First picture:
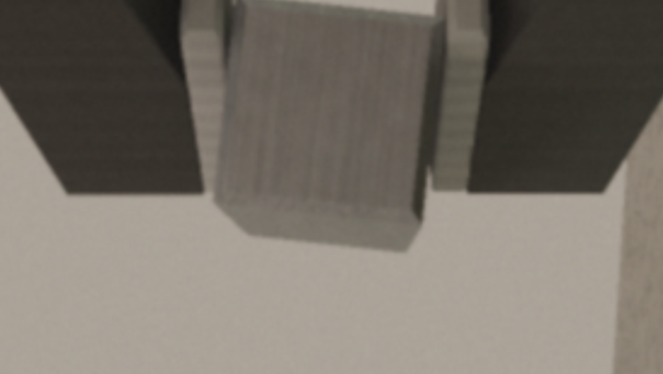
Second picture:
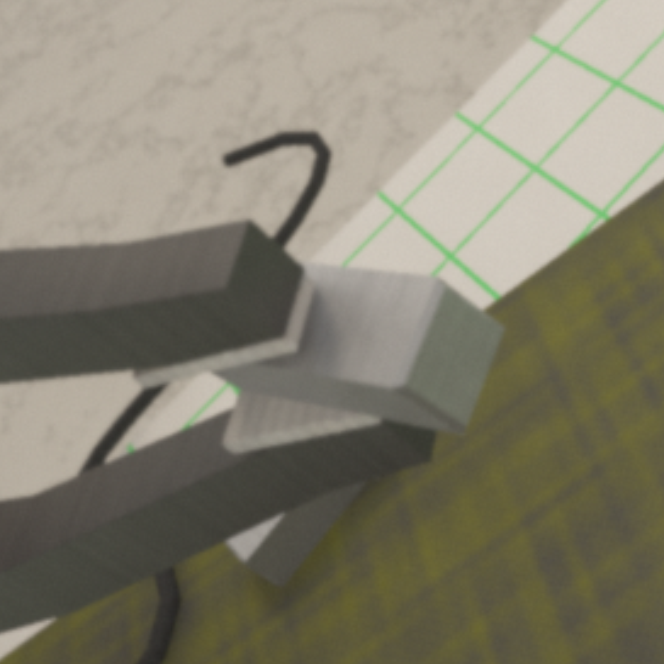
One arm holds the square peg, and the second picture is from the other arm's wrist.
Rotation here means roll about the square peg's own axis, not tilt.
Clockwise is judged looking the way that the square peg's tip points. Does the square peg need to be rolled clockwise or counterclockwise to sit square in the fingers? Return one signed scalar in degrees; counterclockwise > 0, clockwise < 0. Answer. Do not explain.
6.6

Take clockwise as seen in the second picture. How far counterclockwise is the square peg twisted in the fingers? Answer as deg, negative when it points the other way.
6.6
